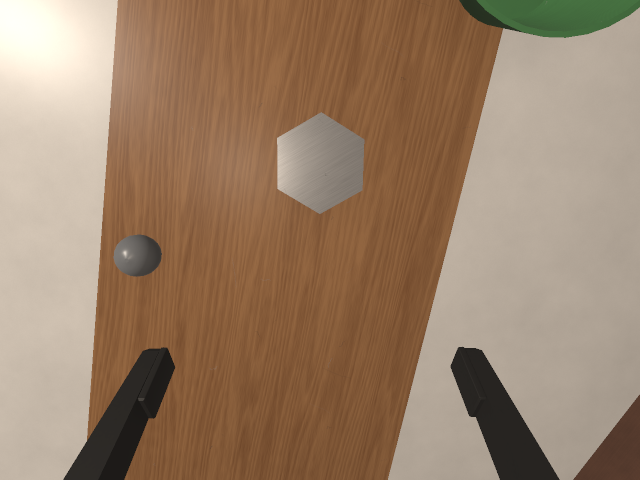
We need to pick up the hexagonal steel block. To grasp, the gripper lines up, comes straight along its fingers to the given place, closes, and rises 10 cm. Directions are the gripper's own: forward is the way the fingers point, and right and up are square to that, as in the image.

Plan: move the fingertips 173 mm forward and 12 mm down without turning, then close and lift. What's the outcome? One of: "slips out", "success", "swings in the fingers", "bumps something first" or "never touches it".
success

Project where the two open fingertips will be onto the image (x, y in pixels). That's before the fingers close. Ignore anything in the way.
[255, 175] and [373, 176]

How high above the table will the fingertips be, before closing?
13 mm

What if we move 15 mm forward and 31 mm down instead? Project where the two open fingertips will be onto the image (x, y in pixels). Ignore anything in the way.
[203, 372] and [423, 371]
